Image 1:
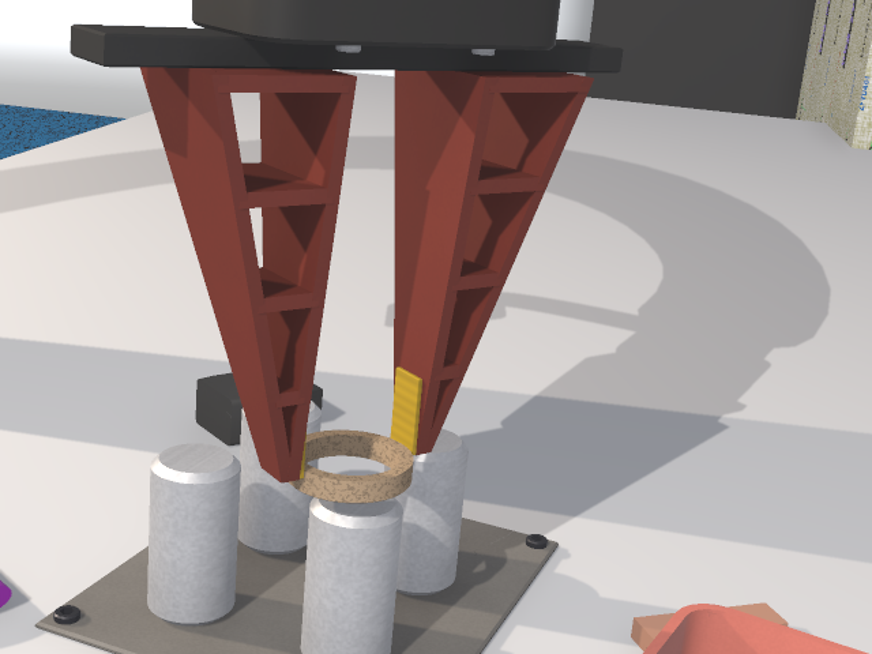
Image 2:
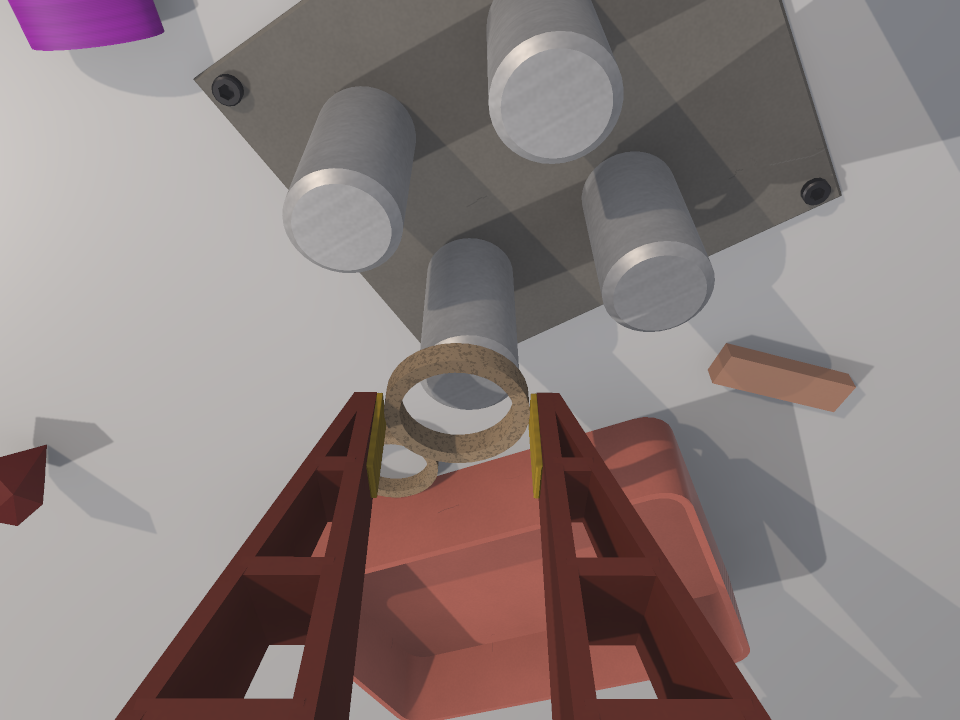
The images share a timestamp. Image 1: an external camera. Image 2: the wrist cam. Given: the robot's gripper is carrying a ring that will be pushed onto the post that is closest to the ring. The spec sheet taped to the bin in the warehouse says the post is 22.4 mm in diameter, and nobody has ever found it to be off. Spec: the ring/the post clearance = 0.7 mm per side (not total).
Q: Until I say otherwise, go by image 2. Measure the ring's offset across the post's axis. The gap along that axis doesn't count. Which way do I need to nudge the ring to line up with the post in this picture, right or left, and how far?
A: Right, 2.3 mm
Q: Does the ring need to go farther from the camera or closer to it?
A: Farther from the camera, by 1.0 mm.
